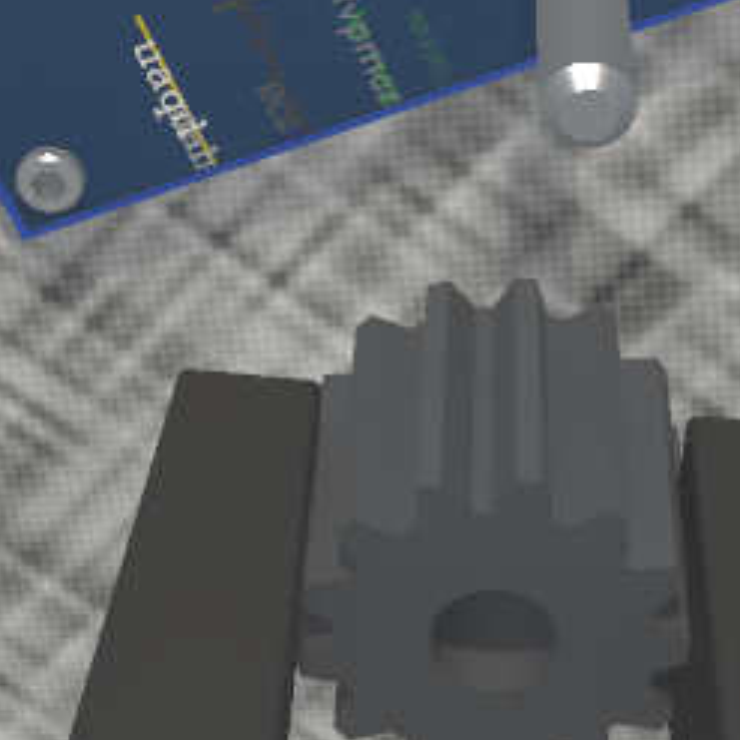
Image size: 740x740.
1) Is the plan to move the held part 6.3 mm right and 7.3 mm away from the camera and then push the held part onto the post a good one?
No. That move goes the wrong way. Move the held part 6.3 mm right and 7.3 mm towards the camera. Then guide it straight on.
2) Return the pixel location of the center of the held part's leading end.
(495, 426)
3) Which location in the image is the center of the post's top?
(588, 115)
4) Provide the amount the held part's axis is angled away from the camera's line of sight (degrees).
37 deg
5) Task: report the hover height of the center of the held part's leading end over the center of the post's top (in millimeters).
24.4 mm
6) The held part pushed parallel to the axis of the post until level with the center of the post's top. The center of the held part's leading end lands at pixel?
(497, 209)
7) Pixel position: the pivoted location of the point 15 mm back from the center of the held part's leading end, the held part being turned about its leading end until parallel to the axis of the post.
(494, 593)
